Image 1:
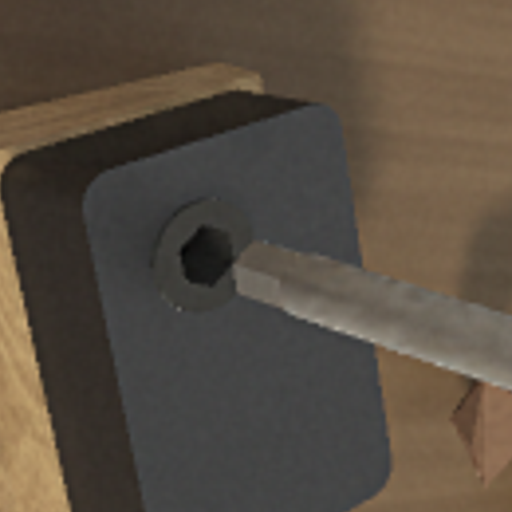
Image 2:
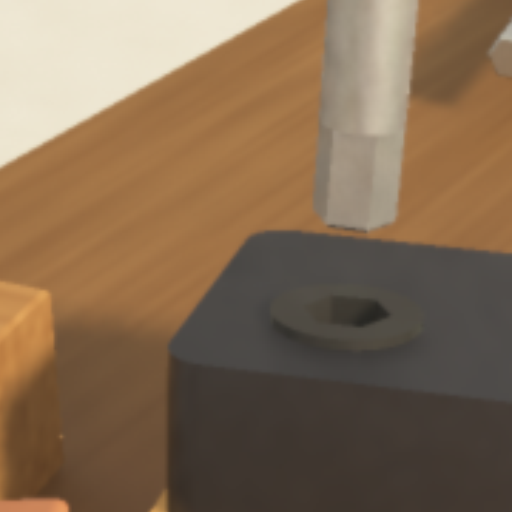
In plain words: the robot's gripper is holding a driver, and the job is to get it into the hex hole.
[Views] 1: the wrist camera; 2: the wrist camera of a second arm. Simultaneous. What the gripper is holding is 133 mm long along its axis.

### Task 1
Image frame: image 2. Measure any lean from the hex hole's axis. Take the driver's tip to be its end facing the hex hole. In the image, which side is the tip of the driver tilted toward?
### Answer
Left

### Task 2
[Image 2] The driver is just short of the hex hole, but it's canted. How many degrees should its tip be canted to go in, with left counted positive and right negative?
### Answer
-2°
